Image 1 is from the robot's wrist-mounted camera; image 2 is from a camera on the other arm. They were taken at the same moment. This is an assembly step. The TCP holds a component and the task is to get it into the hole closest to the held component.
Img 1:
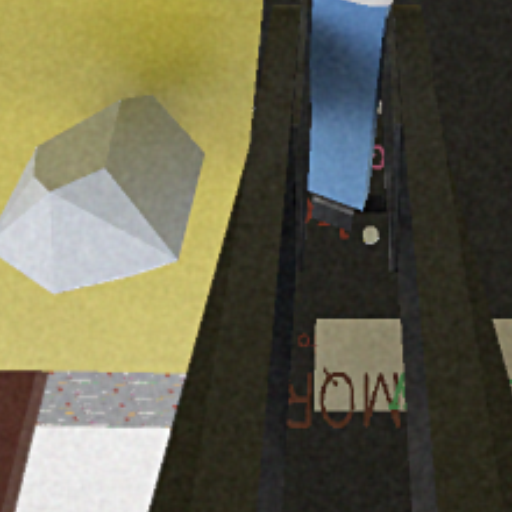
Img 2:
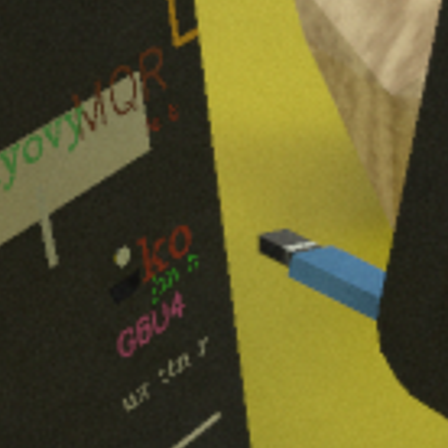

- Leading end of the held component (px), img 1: [334, 216]
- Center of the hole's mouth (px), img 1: [369, 203]
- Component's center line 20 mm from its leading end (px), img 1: [343, 104]
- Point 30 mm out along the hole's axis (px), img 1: [374, 83]
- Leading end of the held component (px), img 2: [269, 240]
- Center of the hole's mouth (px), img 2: [125, 288]
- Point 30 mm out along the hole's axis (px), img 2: [357, 368]
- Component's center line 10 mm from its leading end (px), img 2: [347, 279]
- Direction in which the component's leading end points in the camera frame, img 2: [-0.81, -0.44, 0.40]
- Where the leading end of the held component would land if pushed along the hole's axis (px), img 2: [142, 200]
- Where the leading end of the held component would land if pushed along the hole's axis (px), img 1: [335, 273]

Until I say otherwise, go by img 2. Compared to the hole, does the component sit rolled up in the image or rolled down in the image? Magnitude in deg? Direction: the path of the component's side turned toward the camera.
19° up

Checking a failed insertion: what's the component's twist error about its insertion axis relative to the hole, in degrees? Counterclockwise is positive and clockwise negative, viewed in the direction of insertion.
-19°

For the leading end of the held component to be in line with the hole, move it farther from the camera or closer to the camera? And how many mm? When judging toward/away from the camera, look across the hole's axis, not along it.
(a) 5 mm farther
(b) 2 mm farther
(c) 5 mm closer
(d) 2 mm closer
b

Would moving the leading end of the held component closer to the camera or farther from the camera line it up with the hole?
Farther

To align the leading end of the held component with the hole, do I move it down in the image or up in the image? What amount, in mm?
9 mm down

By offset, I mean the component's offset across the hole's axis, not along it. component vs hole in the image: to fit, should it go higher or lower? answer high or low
low

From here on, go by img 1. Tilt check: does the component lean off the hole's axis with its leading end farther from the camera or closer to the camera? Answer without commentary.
Closer

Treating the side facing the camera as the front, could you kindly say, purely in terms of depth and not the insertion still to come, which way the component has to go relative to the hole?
Toward the back
